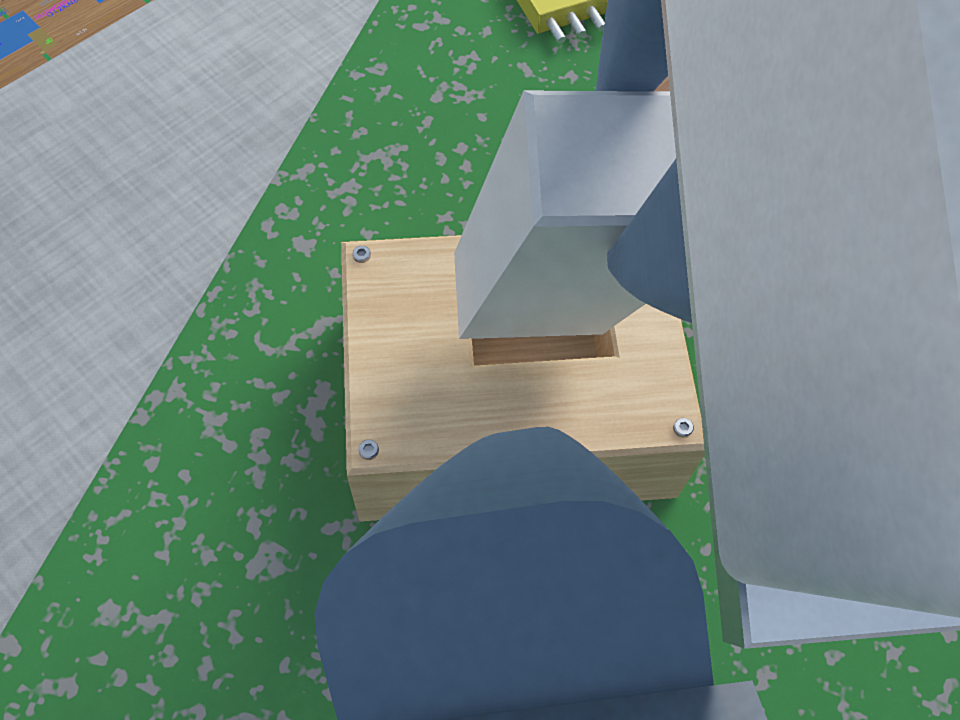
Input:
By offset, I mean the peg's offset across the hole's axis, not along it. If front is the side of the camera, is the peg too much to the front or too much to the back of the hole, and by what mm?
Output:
Too much to the front, 1.7 mm.

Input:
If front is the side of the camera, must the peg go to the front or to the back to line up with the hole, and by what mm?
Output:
To the back, 1.7 mm.

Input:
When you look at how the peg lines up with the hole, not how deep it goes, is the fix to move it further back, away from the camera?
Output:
Yes

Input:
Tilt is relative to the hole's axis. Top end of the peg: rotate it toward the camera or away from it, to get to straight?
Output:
Away

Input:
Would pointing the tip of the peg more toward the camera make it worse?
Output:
No

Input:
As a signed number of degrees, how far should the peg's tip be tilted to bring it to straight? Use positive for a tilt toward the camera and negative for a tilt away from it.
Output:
+16°

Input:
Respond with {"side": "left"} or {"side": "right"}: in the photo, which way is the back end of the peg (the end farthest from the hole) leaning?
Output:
{"side": "right"}

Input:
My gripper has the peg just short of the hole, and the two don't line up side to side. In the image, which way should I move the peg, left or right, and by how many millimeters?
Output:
Right, 4.1 mm

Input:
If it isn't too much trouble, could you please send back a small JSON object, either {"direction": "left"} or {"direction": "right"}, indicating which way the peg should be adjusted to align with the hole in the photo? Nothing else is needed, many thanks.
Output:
{"direction": "right"}
